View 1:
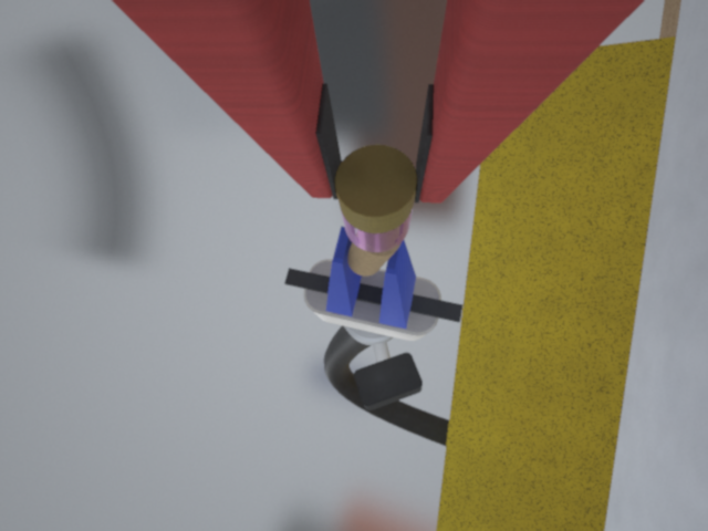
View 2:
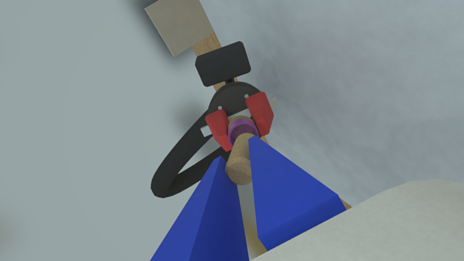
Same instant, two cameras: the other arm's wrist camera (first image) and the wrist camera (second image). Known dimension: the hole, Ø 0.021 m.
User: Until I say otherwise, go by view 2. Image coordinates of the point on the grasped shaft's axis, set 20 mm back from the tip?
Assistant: (244, 156)

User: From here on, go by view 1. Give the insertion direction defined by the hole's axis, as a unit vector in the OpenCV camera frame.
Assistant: [-0.08, -0.30, -0.95]

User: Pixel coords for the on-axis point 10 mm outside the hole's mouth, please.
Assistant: (377, 232)

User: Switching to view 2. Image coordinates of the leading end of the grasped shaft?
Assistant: (247, 143)

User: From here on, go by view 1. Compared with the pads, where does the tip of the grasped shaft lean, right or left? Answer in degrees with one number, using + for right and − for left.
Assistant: 12

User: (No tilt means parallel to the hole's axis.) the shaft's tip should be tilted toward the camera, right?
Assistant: no

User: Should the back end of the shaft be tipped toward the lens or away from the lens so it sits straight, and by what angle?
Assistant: Toward the lens, 3°

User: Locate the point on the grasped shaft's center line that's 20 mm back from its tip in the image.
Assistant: (372, 247)

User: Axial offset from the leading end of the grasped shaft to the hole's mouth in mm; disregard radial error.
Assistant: 14 mm

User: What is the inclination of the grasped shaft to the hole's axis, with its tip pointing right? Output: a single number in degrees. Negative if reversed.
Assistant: 12

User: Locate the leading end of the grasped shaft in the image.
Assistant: (381, 233)

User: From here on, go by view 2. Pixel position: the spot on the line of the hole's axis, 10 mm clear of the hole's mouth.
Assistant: (244, 141)

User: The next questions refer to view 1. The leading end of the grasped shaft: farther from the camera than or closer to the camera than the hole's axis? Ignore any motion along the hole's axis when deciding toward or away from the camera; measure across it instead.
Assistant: Farther

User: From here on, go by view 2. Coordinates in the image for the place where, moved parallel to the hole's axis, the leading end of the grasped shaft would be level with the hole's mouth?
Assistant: (246, 138)

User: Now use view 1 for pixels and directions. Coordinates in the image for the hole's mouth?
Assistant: (377, 222)

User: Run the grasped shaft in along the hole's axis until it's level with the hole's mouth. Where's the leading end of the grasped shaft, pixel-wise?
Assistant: (381, 218)

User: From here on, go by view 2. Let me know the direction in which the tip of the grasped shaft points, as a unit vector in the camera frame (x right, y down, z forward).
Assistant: [0.16, -0.36, 0.92]

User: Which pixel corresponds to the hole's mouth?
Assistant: (243, 137)

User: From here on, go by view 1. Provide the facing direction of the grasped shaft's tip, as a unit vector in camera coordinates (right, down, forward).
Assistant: [0.14, -0.24, -0.96]

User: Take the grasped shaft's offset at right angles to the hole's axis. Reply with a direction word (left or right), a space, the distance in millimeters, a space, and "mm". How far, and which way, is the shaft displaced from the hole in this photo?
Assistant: right 2 mm

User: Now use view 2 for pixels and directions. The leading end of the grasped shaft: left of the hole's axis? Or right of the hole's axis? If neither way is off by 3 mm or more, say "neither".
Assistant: neither
